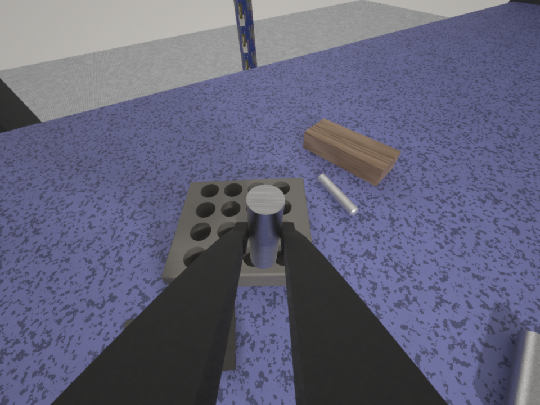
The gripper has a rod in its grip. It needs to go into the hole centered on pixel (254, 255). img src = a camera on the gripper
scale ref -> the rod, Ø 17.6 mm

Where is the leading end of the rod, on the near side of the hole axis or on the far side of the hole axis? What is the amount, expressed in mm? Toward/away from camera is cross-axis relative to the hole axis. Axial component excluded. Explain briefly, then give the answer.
Tip at (263, 256), hole at (254, 255)
Gap along the axis ≈ 27.2 mm
Pushed straight in, it lands at (266, 271)
Its miss has a component of 18.5 px to the near side
Scale that way ≈ 1.2 px/mm
Offset = 18.5 / 1.2 = 15.4 mm
=> near side, 15.4 mm
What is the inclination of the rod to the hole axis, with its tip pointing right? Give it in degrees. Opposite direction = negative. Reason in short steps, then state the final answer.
Tip at (263, 256)
50 mm back along its center line: (265, 213)
If it were straight, that would be at (256, 212)
The difference has a component of 8.7 px right
At about 2.03 px/mm, that's 8.7 / 2.03 = 4.3 mm
Its back end leans asin(4.3 / 50) = 5° that way, so its tip points left
=> -5
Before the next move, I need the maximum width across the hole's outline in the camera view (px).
24 px
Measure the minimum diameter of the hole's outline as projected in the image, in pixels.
21 px
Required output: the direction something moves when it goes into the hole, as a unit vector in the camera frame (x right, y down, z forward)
[0.05, 0.62, 0.78]
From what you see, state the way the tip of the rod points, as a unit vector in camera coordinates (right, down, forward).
[-0.04, 0.62, 0.78]
